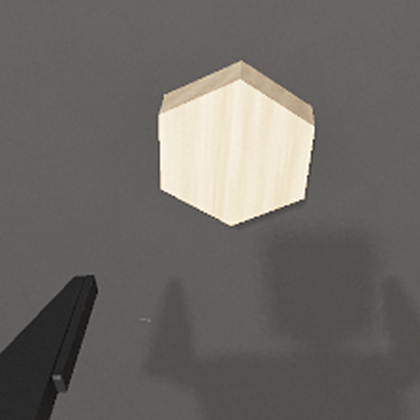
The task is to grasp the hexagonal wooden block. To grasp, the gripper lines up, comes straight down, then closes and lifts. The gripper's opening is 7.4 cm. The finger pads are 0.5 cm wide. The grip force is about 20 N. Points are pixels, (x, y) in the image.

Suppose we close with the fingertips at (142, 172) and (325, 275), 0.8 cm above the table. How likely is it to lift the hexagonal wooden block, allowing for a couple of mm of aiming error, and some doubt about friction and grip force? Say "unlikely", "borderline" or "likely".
unlikely
